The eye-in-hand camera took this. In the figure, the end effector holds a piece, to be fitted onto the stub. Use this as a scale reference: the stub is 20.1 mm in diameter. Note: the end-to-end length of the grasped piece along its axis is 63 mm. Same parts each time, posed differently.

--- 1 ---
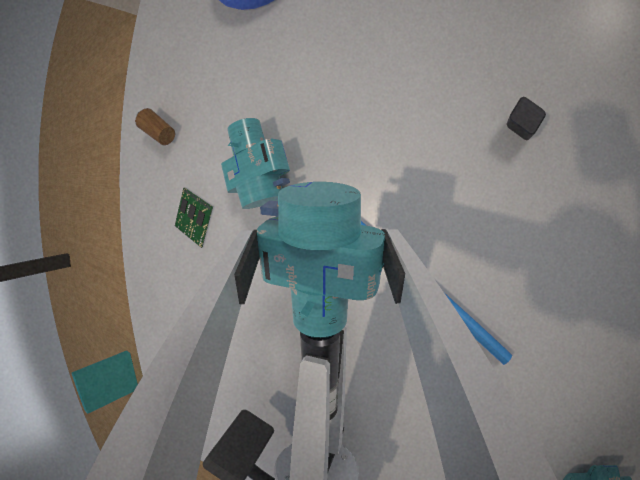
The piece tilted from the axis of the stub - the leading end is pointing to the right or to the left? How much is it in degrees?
0°
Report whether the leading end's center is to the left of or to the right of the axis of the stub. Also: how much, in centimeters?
0.0 cm
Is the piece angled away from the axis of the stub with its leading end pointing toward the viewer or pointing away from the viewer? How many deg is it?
0°
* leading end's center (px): (320, 319)
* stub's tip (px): (320, 329)
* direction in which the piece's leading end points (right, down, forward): [0.00, 0.90, 0.44]

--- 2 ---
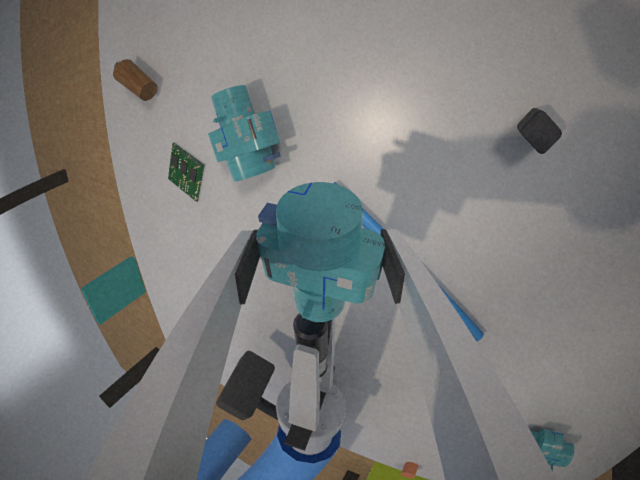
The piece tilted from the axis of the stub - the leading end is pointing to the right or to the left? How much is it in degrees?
0°
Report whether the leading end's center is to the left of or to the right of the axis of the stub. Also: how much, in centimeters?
right, 0.5 cm
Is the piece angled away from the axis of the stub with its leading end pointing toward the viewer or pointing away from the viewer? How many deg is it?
0°
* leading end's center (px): (319, 300)
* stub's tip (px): (310, 322)
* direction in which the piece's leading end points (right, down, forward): [0.00, 0.68, 0.73]

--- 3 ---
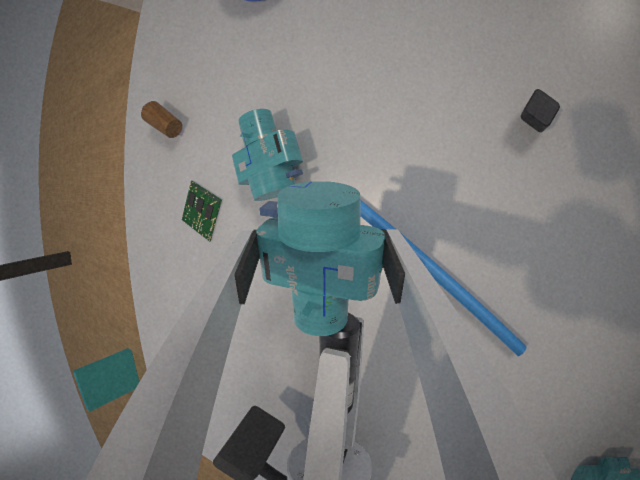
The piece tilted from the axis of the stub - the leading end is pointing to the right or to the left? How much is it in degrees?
0°
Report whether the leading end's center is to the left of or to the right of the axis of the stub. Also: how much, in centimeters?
left, 0.9 cm
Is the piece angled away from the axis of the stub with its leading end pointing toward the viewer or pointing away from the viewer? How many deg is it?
away, 1°
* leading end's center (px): (320, 317)
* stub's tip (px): (339, 321)
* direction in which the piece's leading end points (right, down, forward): [0.01, 0.88, 0.47]

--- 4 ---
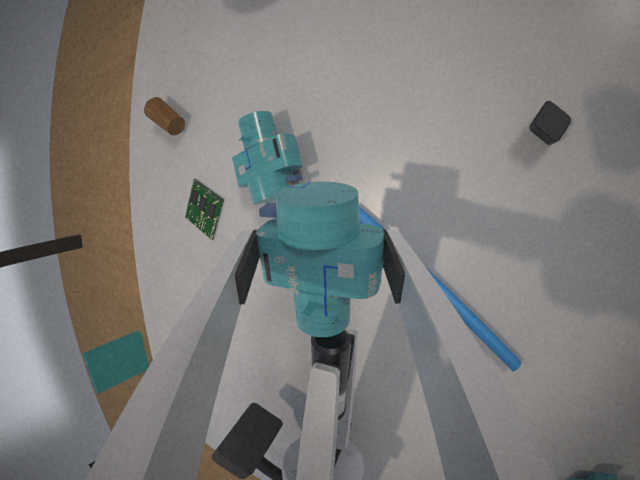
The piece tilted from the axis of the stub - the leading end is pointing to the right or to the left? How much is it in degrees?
right, 2°
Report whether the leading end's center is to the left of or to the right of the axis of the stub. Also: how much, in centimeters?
left, 0.4 cm
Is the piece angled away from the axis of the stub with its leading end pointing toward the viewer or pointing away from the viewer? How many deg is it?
toward, 4°
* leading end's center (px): (323, 319)
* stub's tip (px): (331, 336)
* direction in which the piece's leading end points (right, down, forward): [0.04, 0.90, 0.44]

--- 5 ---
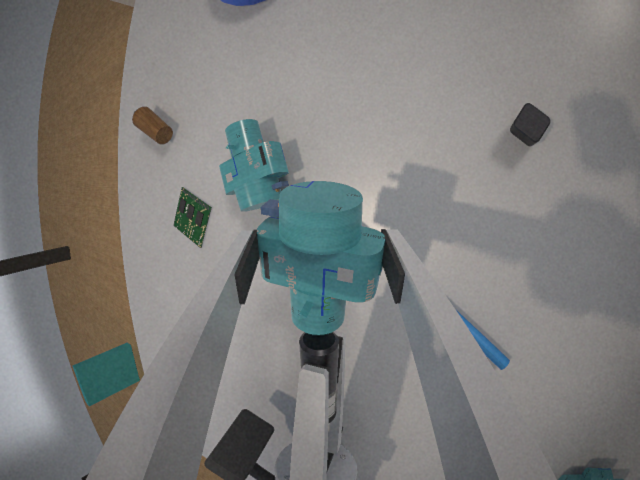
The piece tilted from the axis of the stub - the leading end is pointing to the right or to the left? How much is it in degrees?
left, 1°
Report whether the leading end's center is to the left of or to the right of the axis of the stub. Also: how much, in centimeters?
0.0 cm
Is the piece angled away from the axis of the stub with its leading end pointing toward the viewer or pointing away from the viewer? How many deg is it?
away, 2°
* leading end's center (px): (317, 315)
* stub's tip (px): (319, 338)
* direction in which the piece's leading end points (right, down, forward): [-0.02, 0.86, 0.50]

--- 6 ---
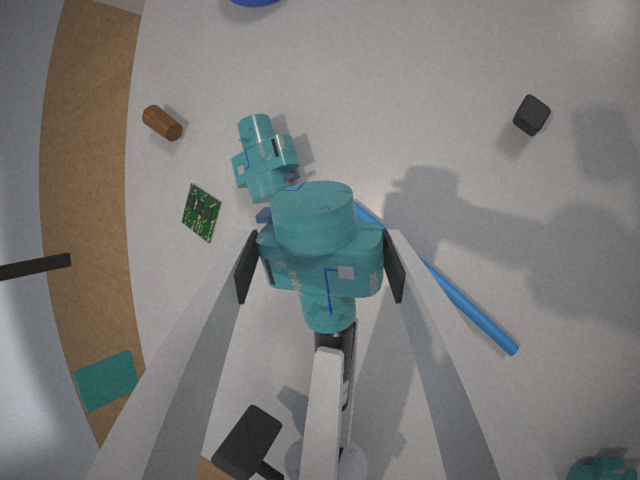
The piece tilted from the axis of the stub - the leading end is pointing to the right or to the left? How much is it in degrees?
right, 7°
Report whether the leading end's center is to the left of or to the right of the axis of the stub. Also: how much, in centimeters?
left, 0.2 cm
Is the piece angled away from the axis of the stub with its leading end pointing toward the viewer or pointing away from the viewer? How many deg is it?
away, 6°
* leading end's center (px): (329, 314)
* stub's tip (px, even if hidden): (333, 320)
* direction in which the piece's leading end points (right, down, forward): [0.13, 0.84, 0.52]

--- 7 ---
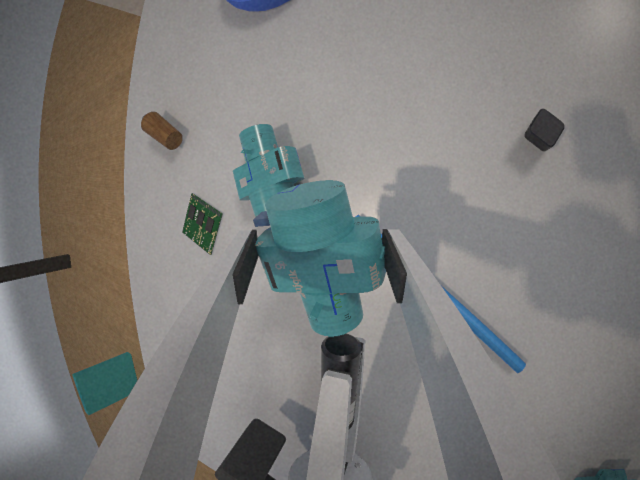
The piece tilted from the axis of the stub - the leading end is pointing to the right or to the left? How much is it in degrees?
right, 13°
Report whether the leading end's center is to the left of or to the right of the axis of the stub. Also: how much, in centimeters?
left, 0.3 cm
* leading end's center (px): (336, 317)
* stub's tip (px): (341, 343)
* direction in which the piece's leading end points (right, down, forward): [0.22, 0.88, 0.42]

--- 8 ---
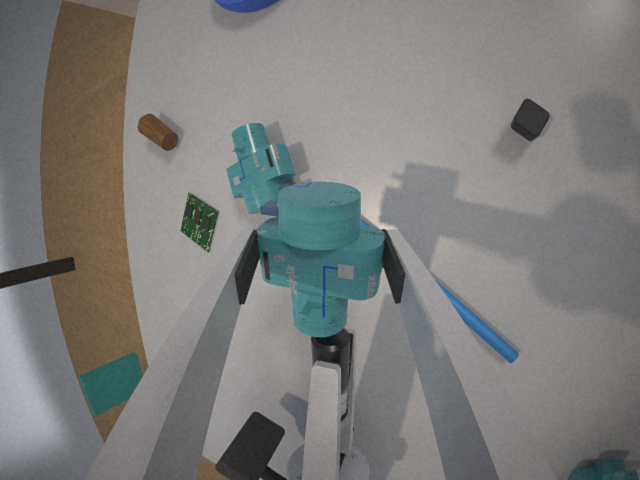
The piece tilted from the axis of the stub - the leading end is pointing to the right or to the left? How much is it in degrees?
left, 1°
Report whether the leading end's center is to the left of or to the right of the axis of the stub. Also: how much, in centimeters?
left, 0.5 cm
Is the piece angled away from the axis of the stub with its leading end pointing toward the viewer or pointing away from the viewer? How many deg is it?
toward, 1°
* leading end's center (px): (320, 319)
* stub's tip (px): (330, 334)
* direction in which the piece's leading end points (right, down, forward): [0.00, 0.90, 0.44]
